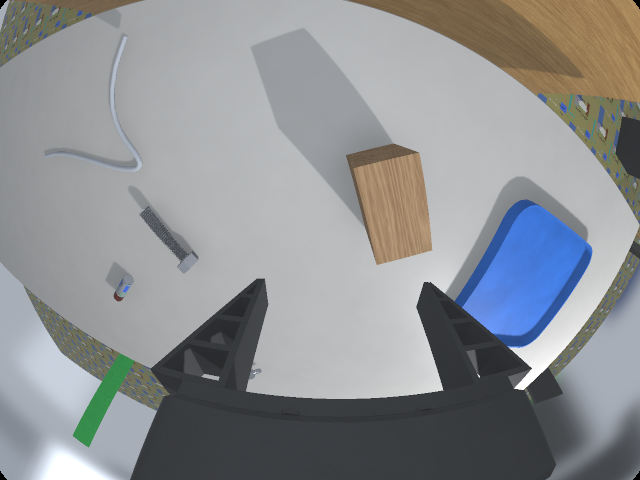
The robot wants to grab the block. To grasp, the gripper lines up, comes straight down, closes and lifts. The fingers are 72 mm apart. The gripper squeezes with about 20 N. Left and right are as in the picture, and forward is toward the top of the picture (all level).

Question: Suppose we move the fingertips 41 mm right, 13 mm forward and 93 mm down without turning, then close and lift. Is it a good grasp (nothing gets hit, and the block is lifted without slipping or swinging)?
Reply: Yes

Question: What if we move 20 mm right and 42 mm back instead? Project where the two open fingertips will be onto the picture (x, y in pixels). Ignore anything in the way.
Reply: (312, 350) and (433, 347)

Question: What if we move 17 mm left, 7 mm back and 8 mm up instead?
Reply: (230, 312) and (386, 319)

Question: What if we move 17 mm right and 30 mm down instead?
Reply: (307, 258) and (430, 261)

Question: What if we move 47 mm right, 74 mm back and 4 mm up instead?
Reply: (355, 383) and (454, 374)

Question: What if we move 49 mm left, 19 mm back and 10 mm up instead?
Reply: (181, 324) and (316, 339)

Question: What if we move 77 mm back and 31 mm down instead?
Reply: (288, 344) and (383, 346)

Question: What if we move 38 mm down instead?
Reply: (280, 251) and (400, 254)
